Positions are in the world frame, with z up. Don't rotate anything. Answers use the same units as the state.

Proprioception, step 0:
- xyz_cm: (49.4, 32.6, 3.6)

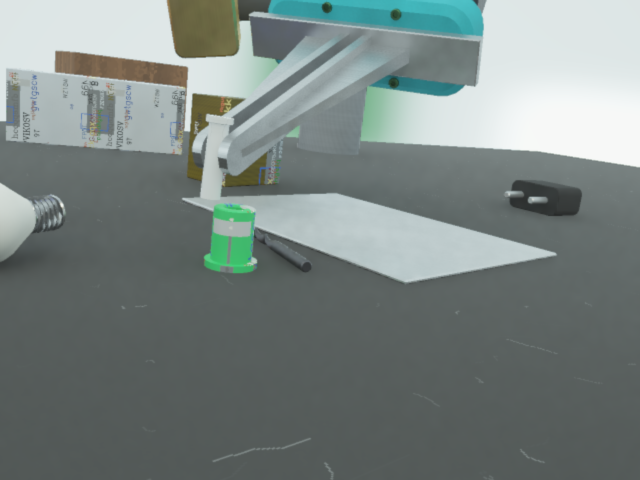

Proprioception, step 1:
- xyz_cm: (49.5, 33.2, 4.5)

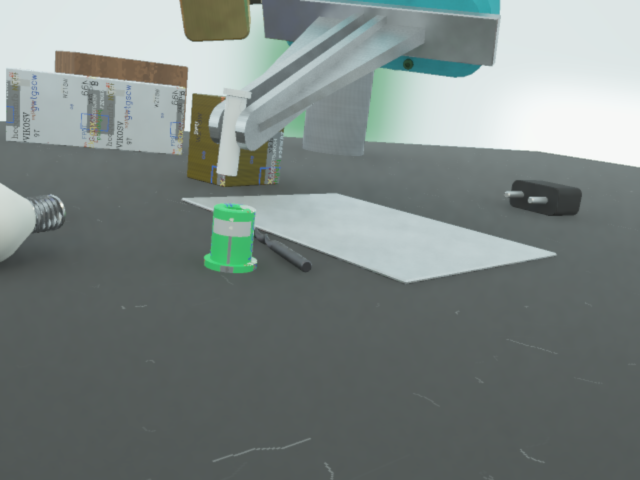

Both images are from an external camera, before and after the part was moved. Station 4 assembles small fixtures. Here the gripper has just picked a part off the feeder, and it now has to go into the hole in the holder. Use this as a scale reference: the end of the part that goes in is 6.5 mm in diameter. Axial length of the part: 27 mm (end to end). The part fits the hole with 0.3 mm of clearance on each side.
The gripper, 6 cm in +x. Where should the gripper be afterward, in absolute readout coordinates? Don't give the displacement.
(55.5, 33.2, 4.5)
